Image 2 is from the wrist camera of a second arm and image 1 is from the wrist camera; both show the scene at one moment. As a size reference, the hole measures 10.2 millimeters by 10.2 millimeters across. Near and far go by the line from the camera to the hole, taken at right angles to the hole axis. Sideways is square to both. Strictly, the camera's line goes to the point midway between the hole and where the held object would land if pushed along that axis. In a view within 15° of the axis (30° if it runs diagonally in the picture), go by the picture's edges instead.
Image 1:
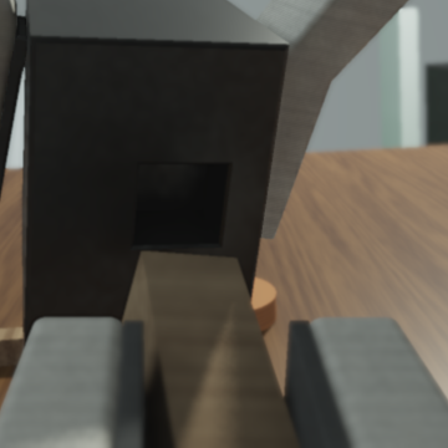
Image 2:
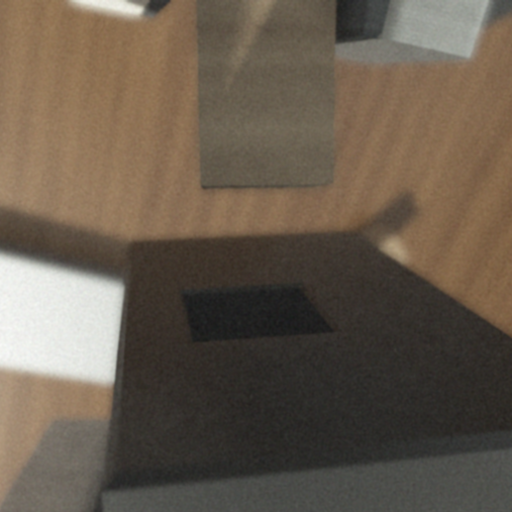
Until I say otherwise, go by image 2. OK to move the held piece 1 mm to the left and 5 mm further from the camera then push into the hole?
No. That move goes the wrong way. Swing the held piece's rear end 12° nearer to the camera, pivoting on its leading end. Roll it 6° anticlockwise, as seen from its rear end. Move the held piece 1 mm to the left and 5 mm nearer to the camera. Then slide it straight in.
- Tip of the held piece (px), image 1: (178, 290)
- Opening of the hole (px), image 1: (181, 206)
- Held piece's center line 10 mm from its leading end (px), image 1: (196, 370)
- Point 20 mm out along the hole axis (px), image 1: (230, 314)
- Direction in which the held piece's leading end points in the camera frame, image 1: [-0.13, -0.52, 0.84]
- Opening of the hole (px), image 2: (252, 308)
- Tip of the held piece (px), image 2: (261, 187)
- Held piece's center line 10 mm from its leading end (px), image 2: (260, 61)
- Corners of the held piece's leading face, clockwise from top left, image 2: (199, 185), (334, 184), (311, 188), (201, 190)
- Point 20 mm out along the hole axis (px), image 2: (252, 30)
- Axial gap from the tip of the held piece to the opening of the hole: 9 mm
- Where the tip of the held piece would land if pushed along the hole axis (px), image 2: (260, 285)
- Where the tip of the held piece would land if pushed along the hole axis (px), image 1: (162, 247)
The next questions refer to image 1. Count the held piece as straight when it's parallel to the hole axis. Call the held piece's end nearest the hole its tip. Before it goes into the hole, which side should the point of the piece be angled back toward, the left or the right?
It should be angled back toward the left.
